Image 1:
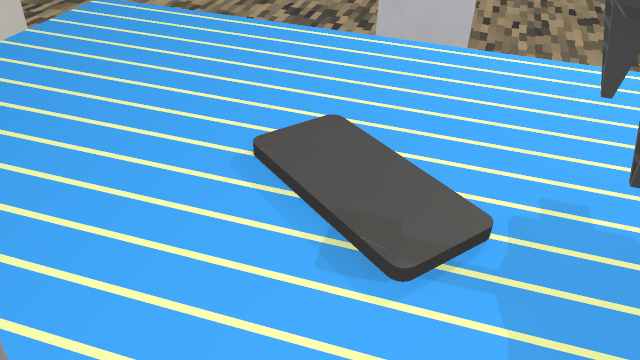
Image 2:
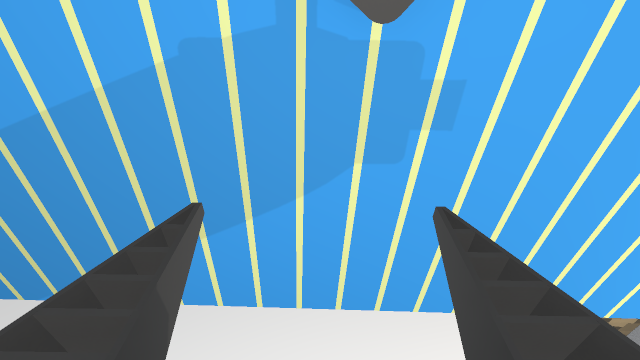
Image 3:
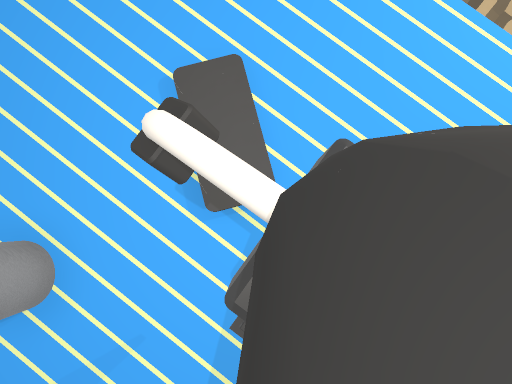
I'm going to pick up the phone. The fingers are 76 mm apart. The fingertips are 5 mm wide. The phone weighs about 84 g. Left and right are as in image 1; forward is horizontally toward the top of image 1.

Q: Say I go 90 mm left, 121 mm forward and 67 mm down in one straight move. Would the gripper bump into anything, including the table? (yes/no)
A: no
